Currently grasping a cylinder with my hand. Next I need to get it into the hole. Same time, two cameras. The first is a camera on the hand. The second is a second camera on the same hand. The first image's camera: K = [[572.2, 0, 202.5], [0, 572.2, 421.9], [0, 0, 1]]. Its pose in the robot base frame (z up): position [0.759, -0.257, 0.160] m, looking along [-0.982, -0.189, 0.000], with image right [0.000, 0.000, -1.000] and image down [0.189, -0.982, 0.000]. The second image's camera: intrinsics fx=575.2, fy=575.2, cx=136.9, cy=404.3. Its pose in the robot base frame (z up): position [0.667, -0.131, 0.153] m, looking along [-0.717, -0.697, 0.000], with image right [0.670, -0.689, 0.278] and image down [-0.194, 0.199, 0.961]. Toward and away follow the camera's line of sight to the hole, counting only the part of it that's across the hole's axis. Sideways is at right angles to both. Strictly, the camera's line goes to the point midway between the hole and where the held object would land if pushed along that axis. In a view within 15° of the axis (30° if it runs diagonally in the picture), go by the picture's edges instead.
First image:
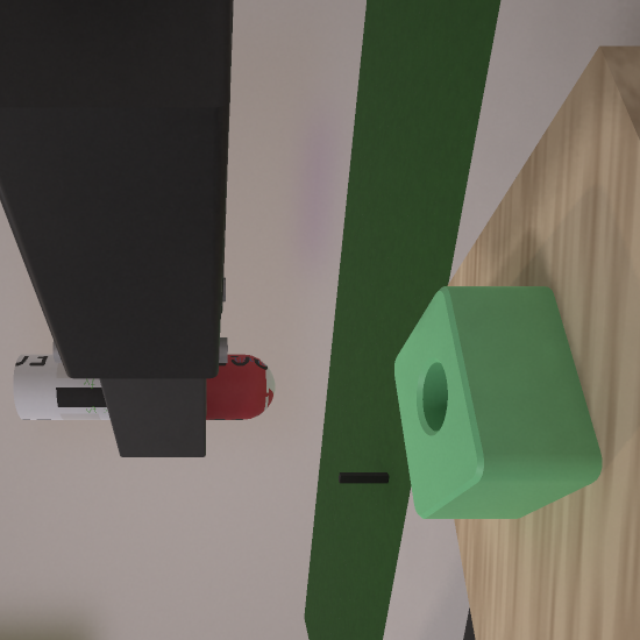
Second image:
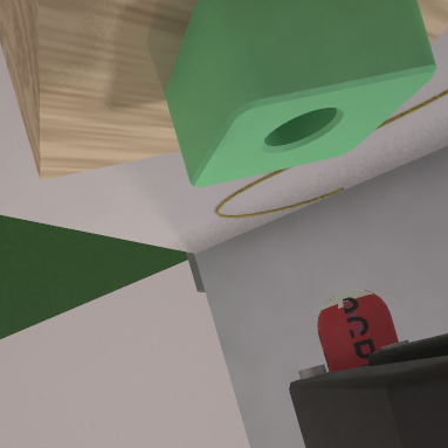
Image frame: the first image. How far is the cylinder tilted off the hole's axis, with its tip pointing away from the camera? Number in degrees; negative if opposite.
0

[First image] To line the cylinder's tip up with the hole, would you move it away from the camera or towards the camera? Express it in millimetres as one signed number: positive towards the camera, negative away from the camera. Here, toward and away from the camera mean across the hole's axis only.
-0.7

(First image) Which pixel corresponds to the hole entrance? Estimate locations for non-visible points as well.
(431,396)

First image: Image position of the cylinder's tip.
(274,387)

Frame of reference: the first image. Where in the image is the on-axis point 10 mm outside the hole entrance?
(395,396)

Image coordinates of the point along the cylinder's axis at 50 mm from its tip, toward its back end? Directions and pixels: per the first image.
(93,387)

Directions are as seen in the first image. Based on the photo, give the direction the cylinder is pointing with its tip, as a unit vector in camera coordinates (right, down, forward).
[1.00, 0.00, 0.00]

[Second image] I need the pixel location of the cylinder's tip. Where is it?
(344,291)

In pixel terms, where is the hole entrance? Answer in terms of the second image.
(301,131)

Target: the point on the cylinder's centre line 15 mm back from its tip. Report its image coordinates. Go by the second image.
(360,347)

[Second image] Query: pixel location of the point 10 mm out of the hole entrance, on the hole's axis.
(311,168)

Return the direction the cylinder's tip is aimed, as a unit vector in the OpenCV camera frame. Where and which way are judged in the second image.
[-0.28, -0.96, 0.00]

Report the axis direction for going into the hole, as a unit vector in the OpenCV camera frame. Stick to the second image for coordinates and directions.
[-0.28, -0.96, 0.00]

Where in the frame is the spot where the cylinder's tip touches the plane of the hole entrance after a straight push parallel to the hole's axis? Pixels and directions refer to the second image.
(297,129)

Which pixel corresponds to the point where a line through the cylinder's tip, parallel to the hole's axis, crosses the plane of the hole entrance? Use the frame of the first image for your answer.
(432,387)
